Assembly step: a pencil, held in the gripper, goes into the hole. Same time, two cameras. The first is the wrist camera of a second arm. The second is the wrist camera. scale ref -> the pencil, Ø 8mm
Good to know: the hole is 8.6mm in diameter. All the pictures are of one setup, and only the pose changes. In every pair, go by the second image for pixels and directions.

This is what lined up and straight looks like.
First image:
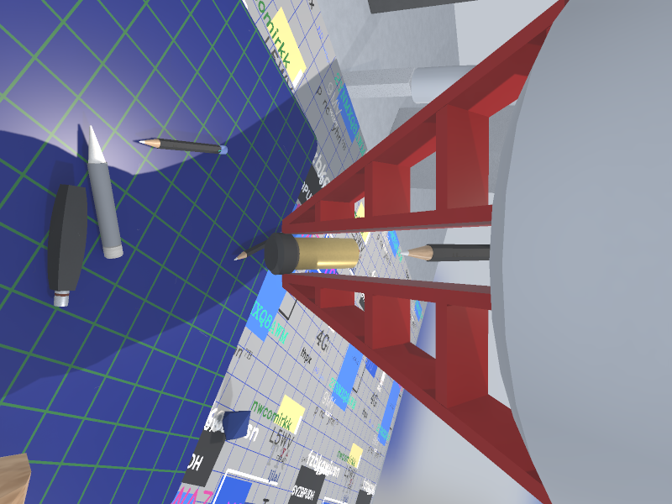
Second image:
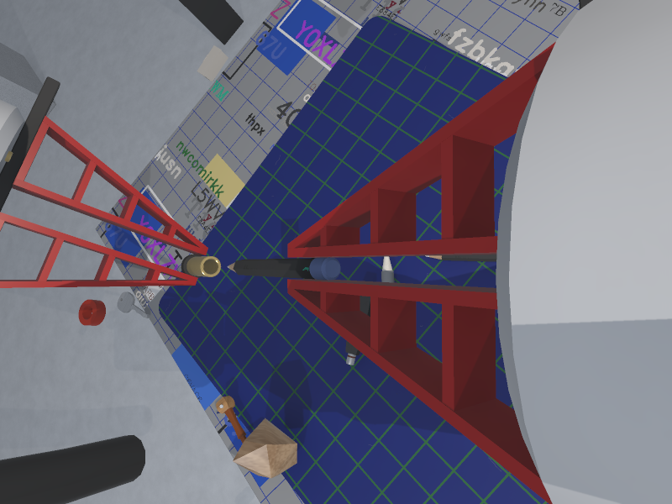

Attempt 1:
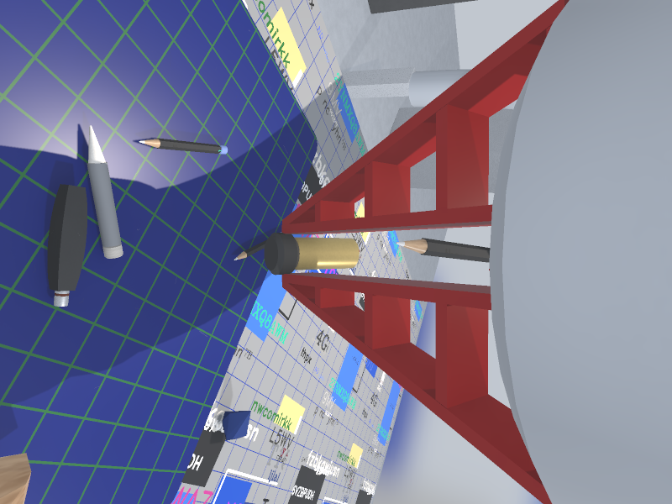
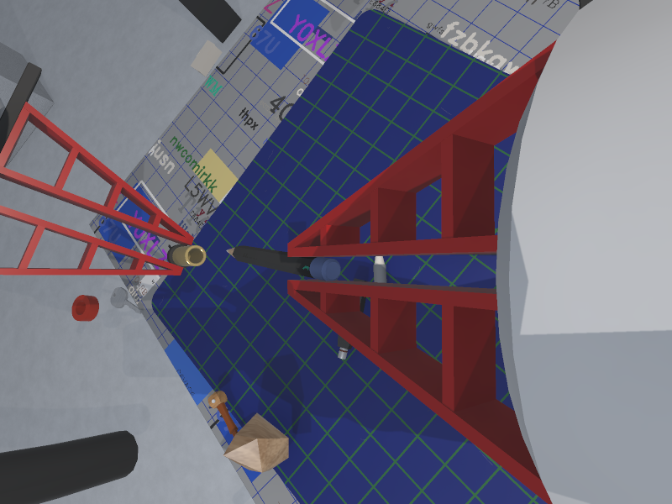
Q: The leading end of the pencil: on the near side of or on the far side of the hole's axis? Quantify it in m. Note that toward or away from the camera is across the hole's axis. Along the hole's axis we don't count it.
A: far side, 0.0072 m
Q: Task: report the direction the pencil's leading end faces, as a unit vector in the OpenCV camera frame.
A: [-0.59, -0.07, 0.81]
